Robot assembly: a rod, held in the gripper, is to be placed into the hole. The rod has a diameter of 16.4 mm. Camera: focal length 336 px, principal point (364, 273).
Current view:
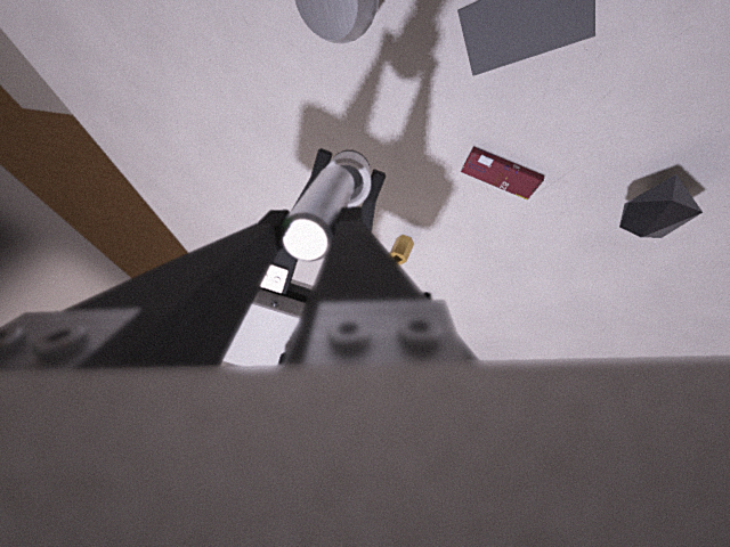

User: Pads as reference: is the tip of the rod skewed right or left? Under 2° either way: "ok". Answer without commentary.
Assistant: right
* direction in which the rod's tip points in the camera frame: [0.09, -0.52, 0.85]
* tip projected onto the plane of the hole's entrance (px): (338, 177)
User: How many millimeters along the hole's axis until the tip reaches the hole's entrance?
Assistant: Unclear from nearly end-on: roughly 0 to 15 mm. A side view would help.
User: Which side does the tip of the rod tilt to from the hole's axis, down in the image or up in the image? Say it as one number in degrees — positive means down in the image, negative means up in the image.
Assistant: -5.2
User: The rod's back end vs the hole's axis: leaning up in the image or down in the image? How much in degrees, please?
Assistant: down, 5.2°
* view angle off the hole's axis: 12.1°
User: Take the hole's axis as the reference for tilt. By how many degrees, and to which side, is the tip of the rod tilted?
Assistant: 4.4° to the right
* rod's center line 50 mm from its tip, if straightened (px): (322, 216)
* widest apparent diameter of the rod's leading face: 30 px
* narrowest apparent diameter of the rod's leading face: 27 px
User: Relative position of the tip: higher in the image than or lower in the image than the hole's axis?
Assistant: higher
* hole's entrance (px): (345, 183)
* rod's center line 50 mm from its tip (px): (310, 229)
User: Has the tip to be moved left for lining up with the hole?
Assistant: no
